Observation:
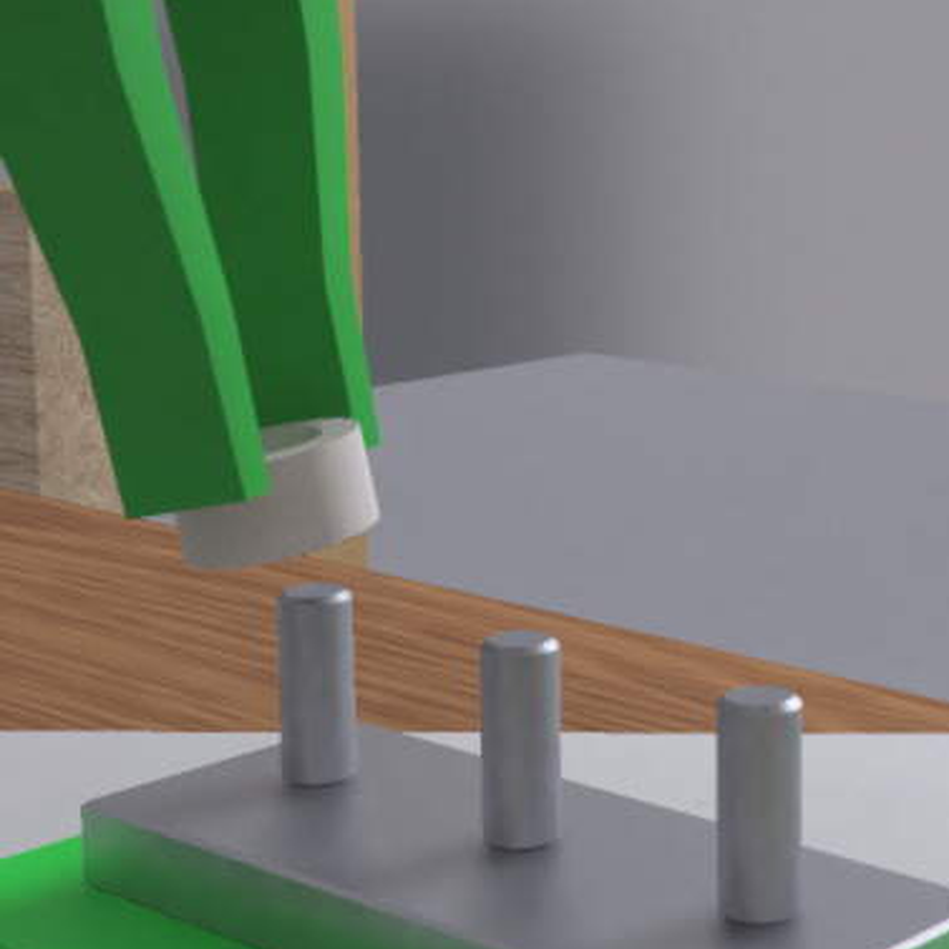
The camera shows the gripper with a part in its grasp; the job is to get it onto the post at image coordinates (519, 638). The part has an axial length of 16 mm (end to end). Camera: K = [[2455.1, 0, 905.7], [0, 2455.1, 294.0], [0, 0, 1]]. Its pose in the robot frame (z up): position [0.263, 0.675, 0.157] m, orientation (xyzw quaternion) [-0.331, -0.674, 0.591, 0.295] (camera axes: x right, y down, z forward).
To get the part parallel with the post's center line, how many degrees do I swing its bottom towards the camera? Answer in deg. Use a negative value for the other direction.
0
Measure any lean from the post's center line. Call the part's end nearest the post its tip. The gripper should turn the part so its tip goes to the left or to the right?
So the tip goes to the left.
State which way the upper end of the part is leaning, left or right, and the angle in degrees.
Left, 11 degrees
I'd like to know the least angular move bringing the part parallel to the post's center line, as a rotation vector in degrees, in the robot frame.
[-7, -8, 0]
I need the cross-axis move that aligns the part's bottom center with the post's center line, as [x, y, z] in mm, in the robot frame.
[-16.8, 36.4, 0.0]
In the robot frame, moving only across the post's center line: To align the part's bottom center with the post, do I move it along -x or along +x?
-x
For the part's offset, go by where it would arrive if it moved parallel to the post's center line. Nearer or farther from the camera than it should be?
farther
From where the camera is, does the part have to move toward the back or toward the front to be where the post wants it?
front
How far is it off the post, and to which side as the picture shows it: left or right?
36 mm to the left
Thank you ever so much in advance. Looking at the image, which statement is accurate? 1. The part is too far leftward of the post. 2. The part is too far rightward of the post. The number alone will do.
1
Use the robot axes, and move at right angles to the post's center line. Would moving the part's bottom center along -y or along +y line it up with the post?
+y
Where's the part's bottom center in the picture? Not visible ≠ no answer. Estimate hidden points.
(283, 539)
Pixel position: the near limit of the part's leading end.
(279, 561)
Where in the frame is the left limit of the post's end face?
(486, 640)
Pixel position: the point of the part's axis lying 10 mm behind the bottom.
(269, 479)
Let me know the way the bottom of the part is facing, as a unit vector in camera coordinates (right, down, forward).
[0.17, 0.97, 0.16]
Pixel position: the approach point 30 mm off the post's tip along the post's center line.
(516, 451)
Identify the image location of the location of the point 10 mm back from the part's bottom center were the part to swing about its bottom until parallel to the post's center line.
(281, 477)
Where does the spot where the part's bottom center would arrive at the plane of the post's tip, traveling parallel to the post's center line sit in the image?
(285, 623)
